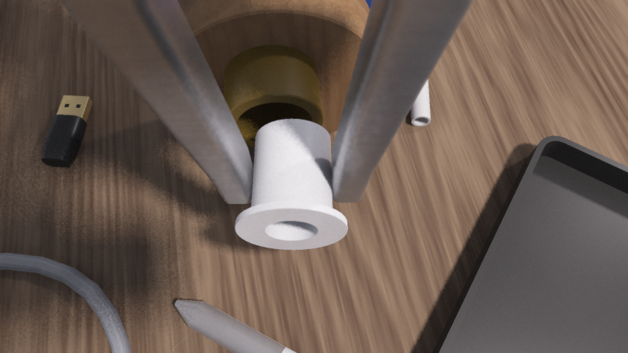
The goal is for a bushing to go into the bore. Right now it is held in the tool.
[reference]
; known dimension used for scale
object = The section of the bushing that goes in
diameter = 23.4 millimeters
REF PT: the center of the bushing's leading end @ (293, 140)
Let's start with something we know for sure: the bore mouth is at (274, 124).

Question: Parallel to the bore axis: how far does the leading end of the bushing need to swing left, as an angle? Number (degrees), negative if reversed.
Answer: +5
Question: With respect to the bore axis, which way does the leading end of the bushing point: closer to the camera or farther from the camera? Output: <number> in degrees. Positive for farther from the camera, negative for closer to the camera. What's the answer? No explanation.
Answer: +1
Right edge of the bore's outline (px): (312, 121)
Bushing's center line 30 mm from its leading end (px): (291, 230)
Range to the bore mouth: 15.4 cm
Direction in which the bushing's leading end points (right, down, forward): [-0.01, -0.88, 0.47]
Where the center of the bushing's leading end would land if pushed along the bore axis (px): (291, 122)
